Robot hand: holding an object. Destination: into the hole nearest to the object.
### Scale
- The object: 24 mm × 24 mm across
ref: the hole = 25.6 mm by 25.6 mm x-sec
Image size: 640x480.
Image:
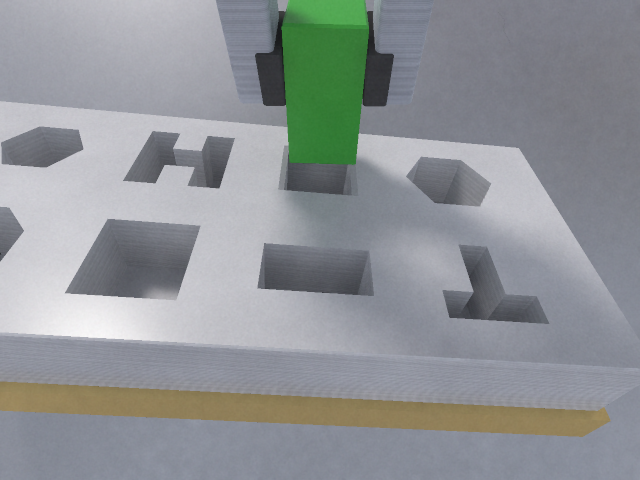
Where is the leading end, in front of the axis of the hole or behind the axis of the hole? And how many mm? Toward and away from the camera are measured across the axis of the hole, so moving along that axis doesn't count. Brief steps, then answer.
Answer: Leading end at [323, 145], hole at [318, 169]
Gap along the axis ≈ 8.3 mm
Pushed straight in, it lands at [321, 163]
Its miss has a component of 5.5 px away from the viewer
Scale that way ≈ 1.47 px/mm
Offset = 5.5 / 1.47 = 3.7 mm
Final answer: 3.7 mm behind

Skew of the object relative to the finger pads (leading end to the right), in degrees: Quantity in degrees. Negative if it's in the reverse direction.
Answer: -1

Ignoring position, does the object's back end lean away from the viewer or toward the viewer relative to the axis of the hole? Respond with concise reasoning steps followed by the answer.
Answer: If it were straight, the object would be seen about 58° from end-on
It's seen about 55° from end-on
Its back end leans 58 - 55 = 3° toward the viewer, so its leading end points away from the viewer
Final answer: Toward

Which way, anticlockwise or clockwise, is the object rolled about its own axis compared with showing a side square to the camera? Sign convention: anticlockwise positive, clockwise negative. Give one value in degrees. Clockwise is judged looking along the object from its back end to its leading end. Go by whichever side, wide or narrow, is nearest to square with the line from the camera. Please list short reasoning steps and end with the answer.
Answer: Across its leading end, its midline runs from [294, 144] to [352, 146]
Square to the camera, that would run from [294, 145] to [352, 146]
So it's rolled about 1° clockwise
Final answer: -1

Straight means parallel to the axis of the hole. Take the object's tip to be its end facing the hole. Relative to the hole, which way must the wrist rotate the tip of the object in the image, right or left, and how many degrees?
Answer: Left, 4 degrees

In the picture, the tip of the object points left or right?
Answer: right

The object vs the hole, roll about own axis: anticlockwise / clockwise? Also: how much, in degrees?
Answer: 1° clockwise

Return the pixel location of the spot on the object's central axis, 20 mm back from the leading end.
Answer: [324, 96]

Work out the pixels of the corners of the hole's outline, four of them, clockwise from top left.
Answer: [288, 148], [349, 153], [352, 192], [283, 186]

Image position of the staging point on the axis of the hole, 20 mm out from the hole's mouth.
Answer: [324, 122]

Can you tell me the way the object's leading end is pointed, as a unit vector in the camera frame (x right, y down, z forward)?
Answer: [-0.01, 0.66, 0.75]

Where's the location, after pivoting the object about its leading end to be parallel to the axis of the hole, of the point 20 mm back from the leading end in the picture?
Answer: [329, 95]
